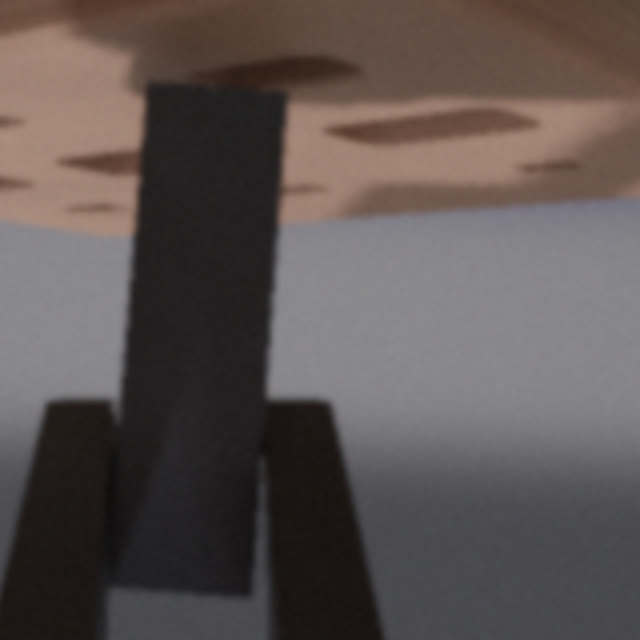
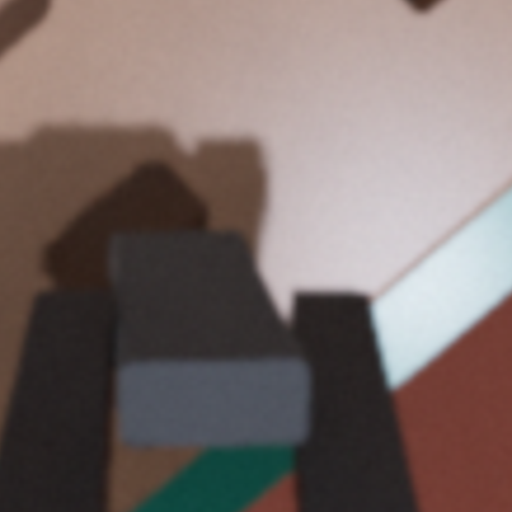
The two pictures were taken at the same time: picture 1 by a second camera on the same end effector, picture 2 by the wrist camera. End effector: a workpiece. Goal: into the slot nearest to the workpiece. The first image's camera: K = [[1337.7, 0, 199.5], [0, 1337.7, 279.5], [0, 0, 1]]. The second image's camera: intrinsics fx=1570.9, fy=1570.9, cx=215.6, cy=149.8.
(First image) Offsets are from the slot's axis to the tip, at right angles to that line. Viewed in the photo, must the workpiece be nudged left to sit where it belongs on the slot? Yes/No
No
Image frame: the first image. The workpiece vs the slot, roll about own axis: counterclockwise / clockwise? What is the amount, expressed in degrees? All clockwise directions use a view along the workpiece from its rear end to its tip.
41° clockwise
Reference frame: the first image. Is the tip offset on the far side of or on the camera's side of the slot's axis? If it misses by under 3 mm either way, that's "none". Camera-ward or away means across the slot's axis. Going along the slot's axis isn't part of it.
none
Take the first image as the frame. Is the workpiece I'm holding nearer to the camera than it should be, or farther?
It's nearer than it should be.
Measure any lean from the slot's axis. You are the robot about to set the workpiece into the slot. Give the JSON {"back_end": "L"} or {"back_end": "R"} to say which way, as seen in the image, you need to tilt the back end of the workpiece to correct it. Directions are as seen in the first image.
{"back_end": "R"}
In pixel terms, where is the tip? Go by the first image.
(217, 93)
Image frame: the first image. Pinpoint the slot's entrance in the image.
(272, 77)
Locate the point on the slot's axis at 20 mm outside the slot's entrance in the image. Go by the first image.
(267, 270)
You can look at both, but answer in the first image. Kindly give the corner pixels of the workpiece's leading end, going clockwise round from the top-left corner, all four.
(145, 80), (290, 91), (285, 107), (147, 96)
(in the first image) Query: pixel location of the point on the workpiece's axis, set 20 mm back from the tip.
(201, 289)
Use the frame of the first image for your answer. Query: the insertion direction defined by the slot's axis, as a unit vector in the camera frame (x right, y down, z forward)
[0.03, -1.00, 0.09]
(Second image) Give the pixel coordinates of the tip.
(178, 261)
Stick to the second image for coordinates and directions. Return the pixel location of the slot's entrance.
(125, 241)
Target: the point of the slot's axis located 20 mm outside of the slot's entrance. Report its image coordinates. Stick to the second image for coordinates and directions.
(120, 280)
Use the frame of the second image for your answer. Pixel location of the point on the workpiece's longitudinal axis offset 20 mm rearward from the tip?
(190, 307)
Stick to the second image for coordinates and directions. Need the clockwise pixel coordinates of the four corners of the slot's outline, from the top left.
(31, 260), (157, 151), (220, 222), (94, 330)
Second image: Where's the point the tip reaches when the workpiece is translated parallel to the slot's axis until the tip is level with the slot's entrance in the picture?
(178, 257)
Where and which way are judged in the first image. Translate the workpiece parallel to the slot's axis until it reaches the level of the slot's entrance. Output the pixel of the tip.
(217, 71)
